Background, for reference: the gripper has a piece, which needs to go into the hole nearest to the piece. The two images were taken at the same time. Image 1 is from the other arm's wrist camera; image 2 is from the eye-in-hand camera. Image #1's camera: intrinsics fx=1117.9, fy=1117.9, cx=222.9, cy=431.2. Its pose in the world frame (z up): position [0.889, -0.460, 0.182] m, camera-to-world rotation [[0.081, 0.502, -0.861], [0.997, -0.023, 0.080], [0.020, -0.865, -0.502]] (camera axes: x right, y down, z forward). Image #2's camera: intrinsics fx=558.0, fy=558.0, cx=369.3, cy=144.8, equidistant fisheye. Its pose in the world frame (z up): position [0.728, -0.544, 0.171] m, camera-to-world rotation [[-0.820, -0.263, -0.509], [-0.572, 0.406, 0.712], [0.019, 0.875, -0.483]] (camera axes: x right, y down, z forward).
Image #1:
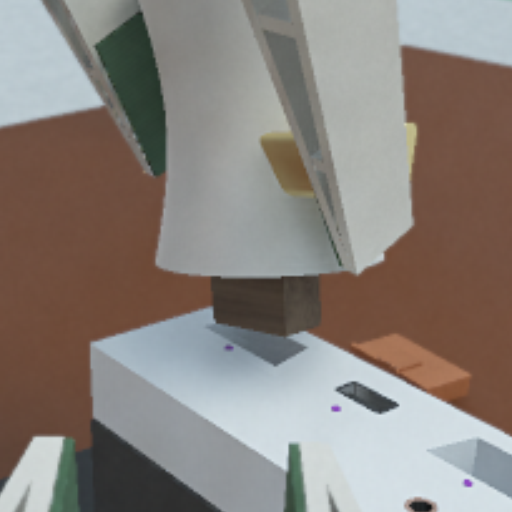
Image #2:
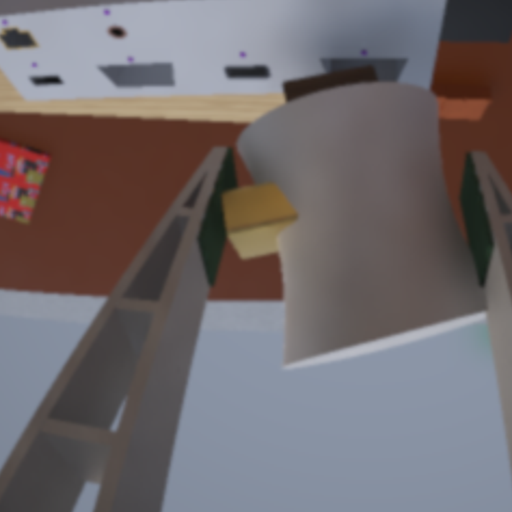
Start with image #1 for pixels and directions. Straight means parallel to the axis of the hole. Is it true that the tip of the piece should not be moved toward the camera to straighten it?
Yes
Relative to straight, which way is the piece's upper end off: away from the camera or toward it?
Its upper end is off away from the camera.
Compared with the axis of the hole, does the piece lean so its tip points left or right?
right
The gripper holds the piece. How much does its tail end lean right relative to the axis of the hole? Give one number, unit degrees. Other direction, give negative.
-5.6
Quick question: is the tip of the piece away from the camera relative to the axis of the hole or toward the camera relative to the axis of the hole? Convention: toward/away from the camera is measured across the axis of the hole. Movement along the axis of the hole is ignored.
toward
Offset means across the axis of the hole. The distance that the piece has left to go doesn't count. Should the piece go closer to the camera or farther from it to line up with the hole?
Farther
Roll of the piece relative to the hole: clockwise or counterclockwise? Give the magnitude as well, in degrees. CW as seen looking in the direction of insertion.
clockwise, 2.2 degrees
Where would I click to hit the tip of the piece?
[270, 325]
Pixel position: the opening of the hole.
[258, 338]
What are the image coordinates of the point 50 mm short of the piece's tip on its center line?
[257, 94]
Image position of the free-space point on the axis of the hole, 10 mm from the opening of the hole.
[260, 300]
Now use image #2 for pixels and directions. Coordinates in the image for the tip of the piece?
[327, 83]
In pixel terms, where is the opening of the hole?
[363, 70]
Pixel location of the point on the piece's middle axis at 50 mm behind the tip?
[371, 247]
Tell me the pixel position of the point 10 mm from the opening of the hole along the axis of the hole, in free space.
[364, 97]
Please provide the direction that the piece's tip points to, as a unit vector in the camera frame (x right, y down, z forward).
[-0.25, -0.88, 0.39]
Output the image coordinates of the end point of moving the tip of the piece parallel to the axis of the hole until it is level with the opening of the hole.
[328, 58]
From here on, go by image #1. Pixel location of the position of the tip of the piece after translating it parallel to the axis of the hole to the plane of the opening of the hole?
[268, 361]
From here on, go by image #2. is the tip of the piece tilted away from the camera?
no
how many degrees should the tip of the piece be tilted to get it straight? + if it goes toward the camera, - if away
-4.3°
